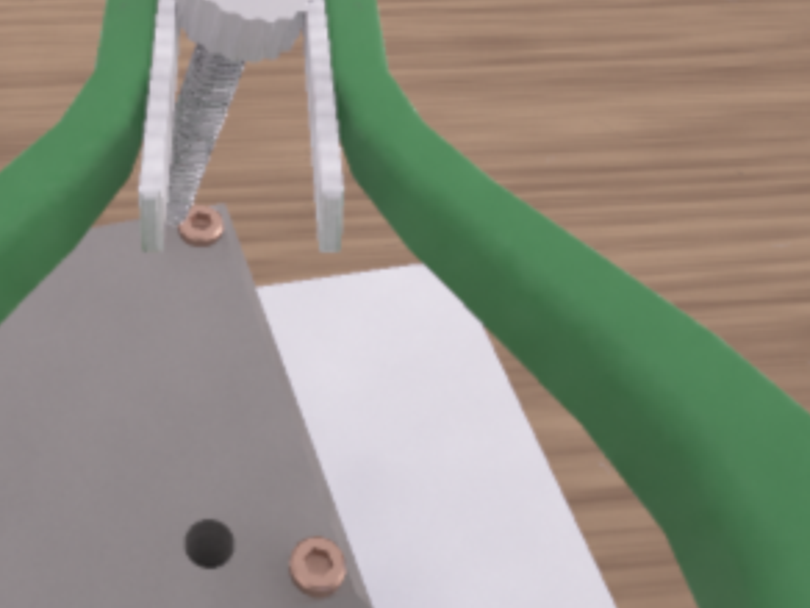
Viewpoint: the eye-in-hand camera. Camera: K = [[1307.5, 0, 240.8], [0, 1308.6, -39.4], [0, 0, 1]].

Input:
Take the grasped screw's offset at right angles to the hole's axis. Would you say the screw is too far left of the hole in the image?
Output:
Yes
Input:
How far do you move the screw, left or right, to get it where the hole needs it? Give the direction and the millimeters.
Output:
8 mm right
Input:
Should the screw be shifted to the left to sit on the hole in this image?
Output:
No
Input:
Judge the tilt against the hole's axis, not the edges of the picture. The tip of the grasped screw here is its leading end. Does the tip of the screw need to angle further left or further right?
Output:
Further right
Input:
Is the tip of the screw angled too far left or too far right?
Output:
Too far left
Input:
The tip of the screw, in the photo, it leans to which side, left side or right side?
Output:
left
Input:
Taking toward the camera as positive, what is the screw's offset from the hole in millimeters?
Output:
-11 mm
